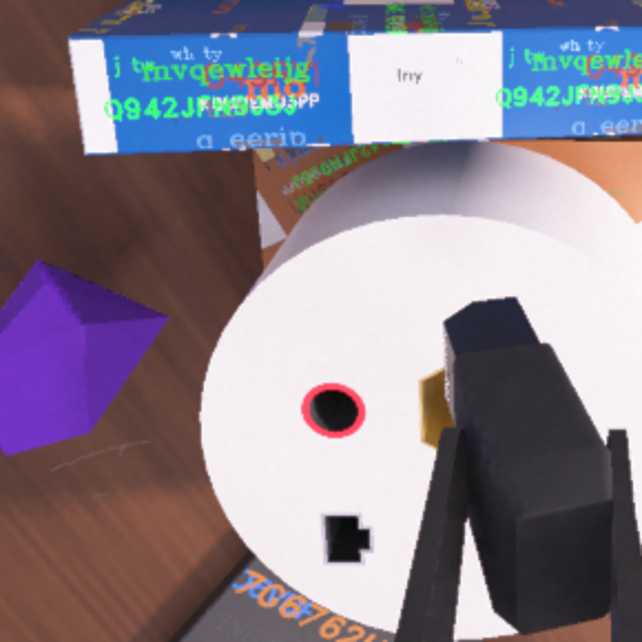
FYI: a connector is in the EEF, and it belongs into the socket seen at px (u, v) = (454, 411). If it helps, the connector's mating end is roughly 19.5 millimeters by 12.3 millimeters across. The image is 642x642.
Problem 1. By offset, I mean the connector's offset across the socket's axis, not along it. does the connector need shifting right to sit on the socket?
no
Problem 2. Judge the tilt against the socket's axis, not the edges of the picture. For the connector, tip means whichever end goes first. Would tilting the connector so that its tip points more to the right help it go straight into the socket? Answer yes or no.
yes
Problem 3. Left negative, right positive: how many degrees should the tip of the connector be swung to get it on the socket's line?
15.4°
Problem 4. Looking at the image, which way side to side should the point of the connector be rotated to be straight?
Right
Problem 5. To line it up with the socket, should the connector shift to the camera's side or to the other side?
the other side
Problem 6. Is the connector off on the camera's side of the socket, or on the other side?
the camera's side
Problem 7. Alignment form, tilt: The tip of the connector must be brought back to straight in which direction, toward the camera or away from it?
The tip must be brought back 2.9° toward the camera.
